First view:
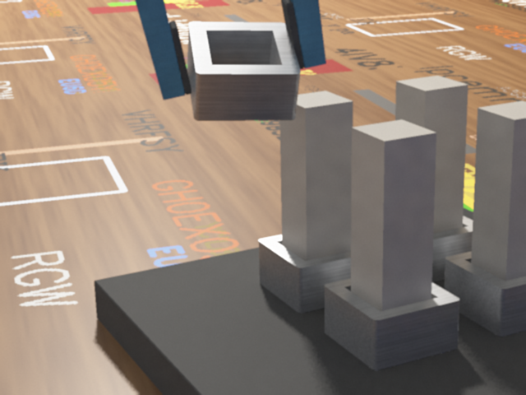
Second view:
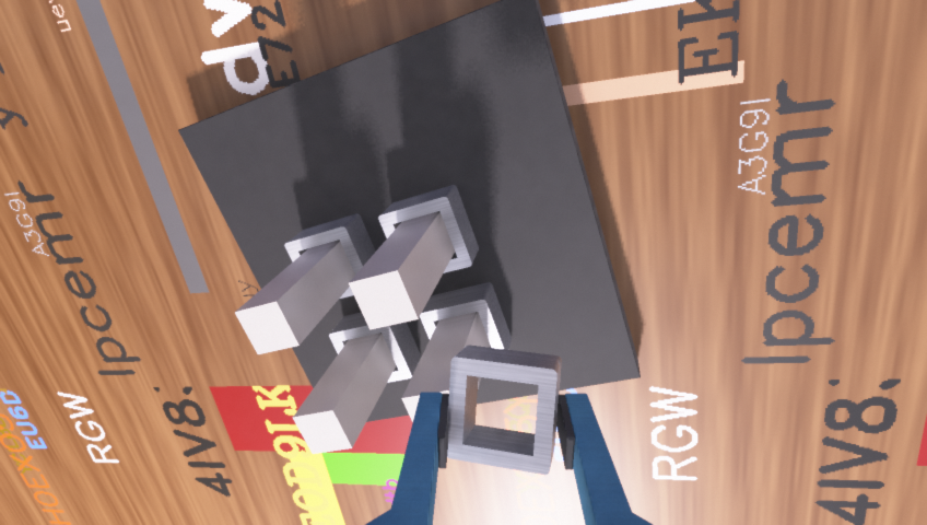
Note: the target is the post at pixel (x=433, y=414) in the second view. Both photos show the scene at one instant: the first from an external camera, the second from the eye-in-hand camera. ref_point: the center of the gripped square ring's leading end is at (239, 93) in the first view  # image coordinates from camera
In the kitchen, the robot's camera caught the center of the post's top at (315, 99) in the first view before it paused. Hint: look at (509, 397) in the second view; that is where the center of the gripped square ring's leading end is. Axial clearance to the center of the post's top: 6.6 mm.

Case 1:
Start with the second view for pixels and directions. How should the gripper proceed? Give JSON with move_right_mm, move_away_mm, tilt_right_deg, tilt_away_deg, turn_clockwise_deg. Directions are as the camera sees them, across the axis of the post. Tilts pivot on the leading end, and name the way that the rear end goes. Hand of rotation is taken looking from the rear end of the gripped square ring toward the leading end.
{"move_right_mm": -20.8, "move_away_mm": 21.2, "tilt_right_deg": 8, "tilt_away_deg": 18, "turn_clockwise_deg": -19}
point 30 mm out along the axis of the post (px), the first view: (315, 1)
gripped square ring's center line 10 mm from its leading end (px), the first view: (241, 63)
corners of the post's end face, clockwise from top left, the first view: (279, 97), (325, 90), (353, 101), (305, 108)
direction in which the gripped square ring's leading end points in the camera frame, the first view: [-0.08, 0.79, 0.61]
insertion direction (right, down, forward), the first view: [0.02, 0.95, 0.32]
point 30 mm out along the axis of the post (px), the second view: (407, 485)
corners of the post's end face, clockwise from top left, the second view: (401, 398), (448, 390), (465, 431), (420, 438)
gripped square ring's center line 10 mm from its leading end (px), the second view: (503, 408)
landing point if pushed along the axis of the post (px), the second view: (512, 384)
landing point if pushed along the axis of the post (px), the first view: (240, 115)

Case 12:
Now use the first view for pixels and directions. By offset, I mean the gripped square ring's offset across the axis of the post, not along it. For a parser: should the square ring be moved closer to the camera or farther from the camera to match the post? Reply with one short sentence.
It should be moved farther from the camera.

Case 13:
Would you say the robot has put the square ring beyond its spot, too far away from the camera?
No
